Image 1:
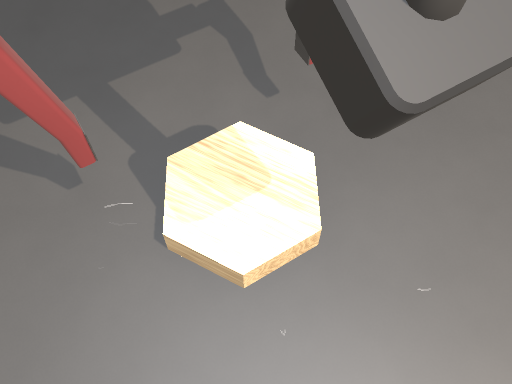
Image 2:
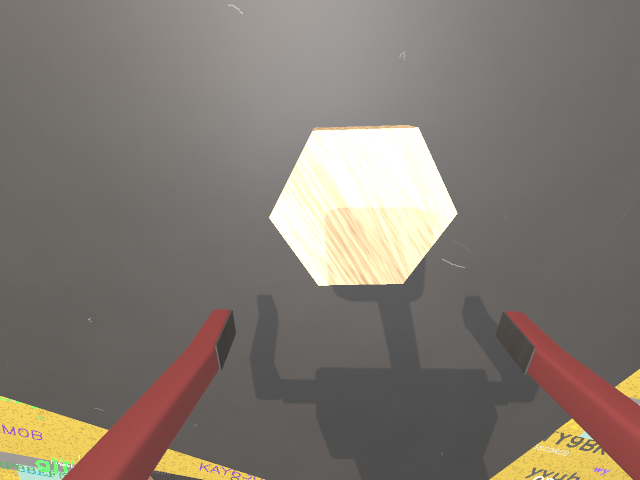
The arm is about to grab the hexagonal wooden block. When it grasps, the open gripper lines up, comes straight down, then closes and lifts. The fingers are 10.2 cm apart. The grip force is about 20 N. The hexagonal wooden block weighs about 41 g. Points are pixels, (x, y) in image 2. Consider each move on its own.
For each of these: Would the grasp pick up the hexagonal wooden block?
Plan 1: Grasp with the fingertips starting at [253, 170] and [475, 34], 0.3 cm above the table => No
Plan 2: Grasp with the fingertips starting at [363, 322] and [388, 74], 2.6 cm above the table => No
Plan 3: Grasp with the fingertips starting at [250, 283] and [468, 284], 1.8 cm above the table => No
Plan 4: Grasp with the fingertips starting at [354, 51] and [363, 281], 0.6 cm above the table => Yes
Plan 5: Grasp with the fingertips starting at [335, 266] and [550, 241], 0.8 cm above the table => No
